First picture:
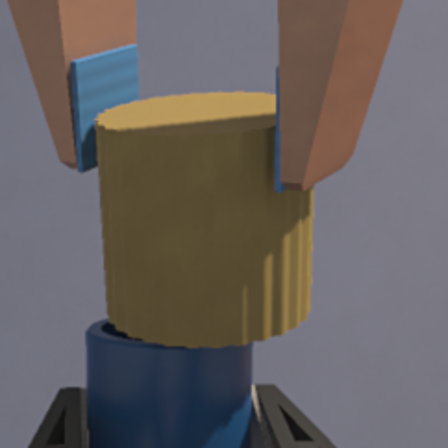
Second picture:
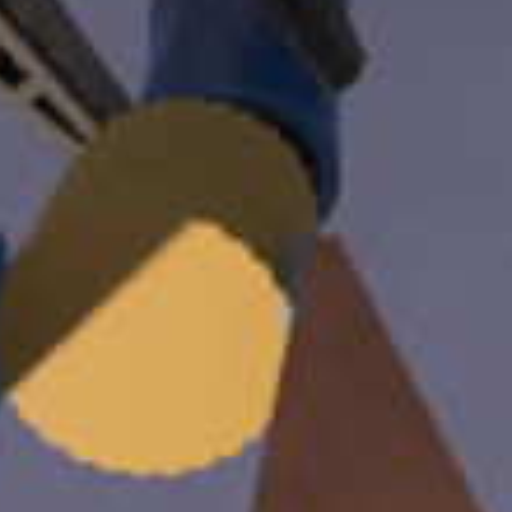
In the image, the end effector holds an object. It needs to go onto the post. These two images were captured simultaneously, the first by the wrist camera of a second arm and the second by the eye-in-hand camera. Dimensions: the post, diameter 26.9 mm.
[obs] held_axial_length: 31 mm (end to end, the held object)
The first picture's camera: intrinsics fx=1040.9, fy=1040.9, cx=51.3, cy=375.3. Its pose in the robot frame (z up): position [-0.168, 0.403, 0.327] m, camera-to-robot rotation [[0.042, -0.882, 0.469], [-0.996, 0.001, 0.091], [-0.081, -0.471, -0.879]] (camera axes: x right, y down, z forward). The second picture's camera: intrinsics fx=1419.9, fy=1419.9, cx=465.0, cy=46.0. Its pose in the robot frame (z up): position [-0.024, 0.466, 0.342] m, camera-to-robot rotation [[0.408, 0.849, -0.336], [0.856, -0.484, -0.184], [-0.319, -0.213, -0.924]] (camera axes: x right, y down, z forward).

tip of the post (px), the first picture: [168, 327]
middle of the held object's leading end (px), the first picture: [207, 308]
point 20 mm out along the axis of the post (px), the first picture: [169, 201]
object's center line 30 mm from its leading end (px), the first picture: [204, 118]
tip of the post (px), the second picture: [233, 181]
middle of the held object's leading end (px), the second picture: [190, 216]
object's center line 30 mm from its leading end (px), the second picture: [145, 341]
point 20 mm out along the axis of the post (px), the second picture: [224, 281]
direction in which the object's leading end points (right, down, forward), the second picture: [-0.02, -0.32, 0.95]
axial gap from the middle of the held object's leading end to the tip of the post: 3.2 mm
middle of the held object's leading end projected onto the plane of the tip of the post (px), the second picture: [192, 201]
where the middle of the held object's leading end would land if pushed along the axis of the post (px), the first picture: [206, 327]
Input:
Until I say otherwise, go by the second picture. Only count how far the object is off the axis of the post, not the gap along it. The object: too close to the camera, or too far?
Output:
Too far
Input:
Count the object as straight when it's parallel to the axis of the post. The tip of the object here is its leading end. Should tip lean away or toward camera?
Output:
toward
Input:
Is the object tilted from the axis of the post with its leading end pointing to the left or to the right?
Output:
right
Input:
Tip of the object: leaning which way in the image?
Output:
Right
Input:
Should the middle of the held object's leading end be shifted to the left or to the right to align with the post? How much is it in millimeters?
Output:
right, 4.9 mm
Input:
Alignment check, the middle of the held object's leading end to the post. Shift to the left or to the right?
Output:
right
